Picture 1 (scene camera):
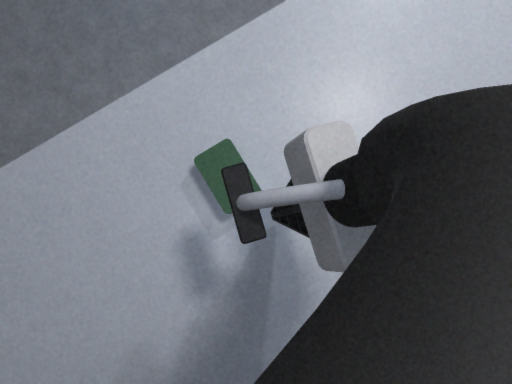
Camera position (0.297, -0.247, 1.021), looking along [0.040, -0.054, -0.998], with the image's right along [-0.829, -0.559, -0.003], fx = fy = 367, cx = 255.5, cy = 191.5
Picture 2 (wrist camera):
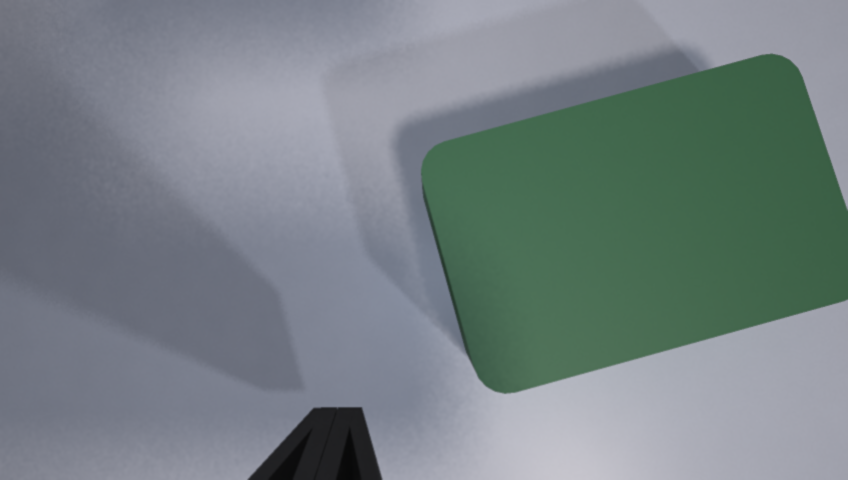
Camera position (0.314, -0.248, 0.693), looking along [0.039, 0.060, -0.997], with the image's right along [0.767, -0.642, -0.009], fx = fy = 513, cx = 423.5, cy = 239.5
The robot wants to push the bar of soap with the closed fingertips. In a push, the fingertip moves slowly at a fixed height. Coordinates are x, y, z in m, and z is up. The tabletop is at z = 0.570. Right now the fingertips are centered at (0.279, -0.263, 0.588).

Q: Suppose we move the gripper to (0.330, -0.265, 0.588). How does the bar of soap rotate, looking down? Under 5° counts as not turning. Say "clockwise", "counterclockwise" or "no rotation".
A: no rotation
